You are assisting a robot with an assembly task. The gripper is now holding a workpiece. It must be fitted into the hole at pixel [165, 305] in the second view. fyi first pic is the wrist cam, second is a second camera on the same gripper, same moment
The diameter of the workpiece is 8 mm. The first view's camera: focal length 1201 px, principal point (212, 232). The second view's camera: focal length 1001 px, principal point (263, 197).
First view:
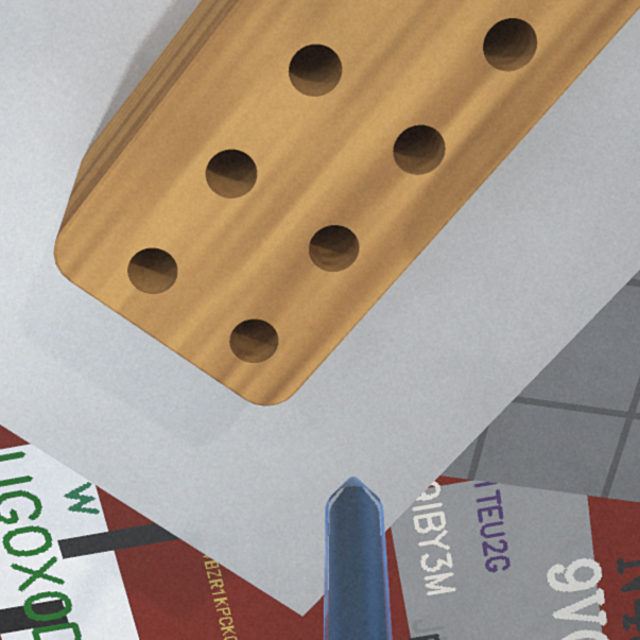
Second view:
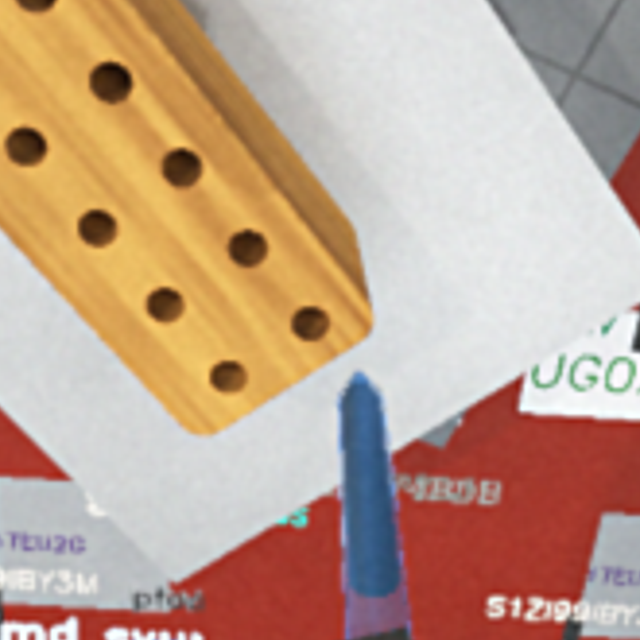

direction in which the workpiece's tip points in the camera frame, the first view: [0.09, -0.35, 0.93]
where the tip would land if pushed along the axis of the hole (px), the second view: (341, 273)
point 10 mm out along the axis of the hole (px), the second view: (160, 328)
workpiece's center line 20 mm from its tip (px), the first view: (355, 568)
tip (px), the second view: (358, 375)
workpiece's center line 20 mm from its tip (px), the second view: (364, 454)

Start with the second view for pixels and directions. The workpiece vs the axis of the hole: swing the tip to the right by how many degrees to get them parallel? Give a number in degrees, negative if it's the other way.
-2
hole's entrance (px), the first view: (231, 174)
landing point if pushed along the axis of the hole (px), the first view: (328, 355)
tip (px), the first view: (353, 482)
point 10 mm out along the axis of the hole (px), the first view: (232, 194)

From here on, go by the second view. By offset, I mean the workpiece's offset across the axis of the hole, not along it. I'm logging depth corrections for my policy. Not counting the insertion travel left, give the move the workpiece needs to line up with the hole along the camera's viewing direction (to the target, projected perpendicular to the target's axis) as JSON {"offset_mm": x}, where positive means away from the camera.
{"offset_mm": 8.2}

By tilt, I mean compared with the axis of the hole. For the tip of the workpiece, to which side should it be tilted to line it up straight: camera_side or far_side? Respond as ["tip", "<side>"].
["tip", "far_side"]

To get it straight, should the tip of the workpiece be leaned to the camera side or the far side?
Lean it 5° to the far side.

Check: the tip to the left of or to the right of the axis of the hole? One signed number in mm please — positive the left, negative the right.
-36.5

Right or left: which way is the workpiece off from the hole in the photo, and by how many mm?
Right, 36.5 mm
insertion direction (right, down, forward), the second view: [0.00, -0.37, 0.93]
